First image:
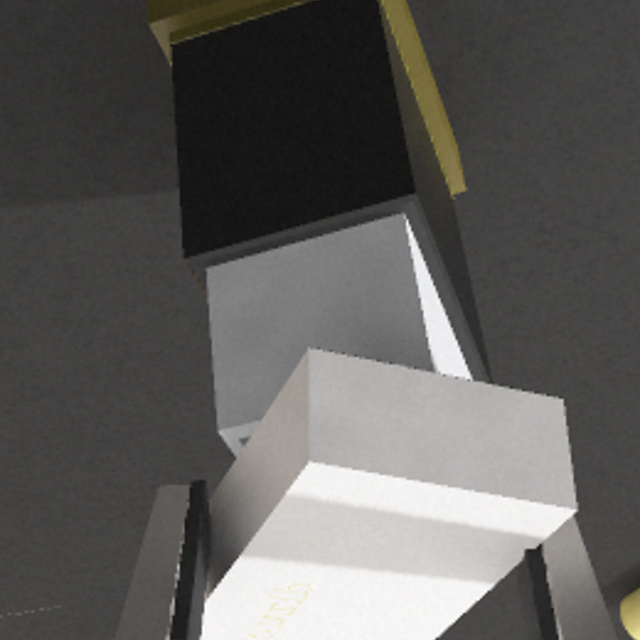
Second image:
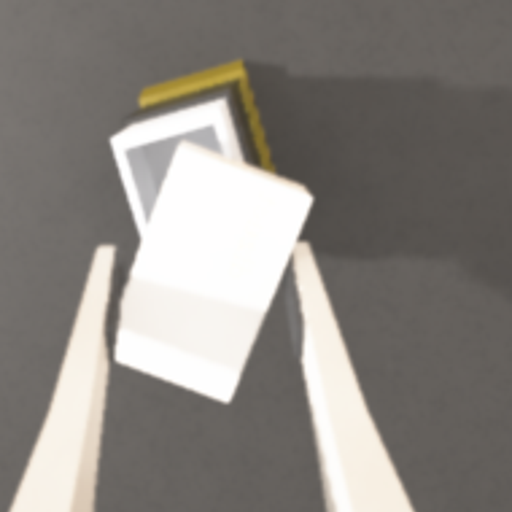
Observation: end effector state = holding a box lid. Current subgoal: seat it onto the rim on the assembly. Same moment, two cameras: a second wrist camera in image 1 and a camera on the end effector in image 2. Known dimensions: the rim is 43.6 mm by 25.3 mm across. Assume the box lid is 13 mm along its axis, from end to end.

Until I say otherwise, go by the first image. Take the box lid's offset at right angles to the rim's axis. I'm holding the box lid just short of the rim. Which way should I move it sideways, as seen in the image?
Right.
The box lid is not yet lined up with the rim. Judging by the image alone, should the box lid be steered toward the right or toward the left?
Toward the right
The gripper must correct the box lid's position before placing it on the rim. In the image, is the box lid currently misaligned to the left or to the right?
To the left
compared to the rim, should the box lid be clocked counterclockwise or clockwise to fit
counterclockwise
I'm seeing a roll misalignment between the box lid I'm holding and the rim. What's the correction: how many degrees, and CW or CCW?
38° CCW
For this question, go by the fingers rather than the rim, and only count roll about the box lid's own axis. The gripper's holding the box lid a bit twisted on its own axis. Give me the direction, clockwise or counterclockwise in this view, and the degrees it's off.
Clockwise, 22°
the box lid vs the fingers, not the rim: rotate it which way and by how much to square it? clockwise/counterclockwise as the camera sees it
counterclockwise, 22°
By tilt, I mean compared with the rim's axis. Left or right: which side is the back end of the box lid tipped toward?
Left
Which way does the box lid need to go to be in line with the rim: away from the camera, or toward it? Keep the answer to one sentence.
It needs to go away from the camera.
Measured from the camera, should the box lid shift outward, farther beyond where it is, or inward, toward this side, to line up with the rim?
Outward
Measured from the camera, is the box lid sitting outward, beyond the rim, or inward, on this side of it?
Inward
